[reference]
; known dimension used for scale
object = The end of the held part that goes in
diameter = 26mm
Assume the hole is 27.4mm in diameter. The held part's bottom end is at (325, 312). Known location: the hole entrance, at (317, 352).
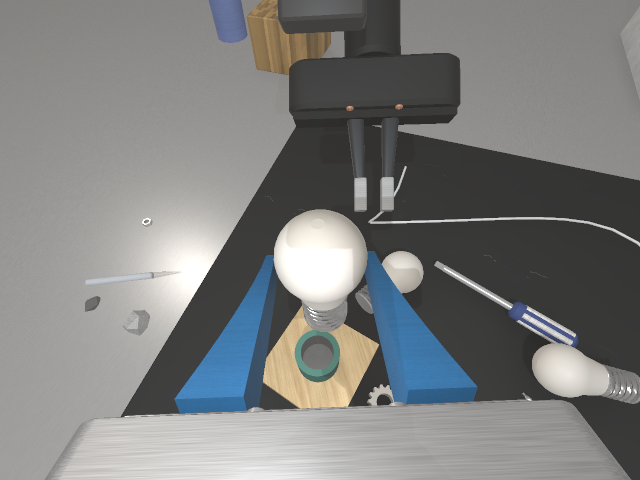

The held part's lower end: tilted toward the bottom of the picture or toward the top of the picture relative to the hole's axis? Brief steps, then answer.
Lower end at (325, 312)
50 mm back along its center line: (320, 260)
If it were straight, that would be at (324, 274)
The difference has a component of 14.3 px toward the top of the picture
At about 1.91 px/mm, that's 14.3 / 1.91 = 7.5 mm
Its rear end leans asin(7.5 / 50) = 9° that way, so its lower end points toward the bottom of the picture
=> Down
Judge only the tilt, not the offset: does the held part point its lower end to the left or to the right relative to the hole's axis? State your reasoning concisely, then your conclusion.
Lower end at (325, 312)
50 mm back along its center line: (320, 260)
If it were straight, that would be at (324, 274)
The difference has a component of 3.8 px to the left
At about 2.15 px/mm, that's 3.8 / 2.15 = 1.8 mm
Its rear end leans asin(1.8 / 50) = 2° that way, so its lower end points to the right
=> Right
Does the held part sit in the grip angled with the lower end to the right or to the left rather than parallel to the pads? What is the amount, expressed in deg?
2 degrees right
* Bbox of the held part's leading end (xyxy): [305, 295, 345, 331]
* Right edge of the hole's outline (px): (333, 351)
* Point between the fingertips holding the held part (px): (320, 262)
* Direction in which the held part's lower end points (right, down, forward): [0.06, 0.66, 0.75]
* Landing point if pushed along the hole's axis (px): (326, 350)
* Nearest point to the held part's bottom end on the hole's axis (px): (312, 314)
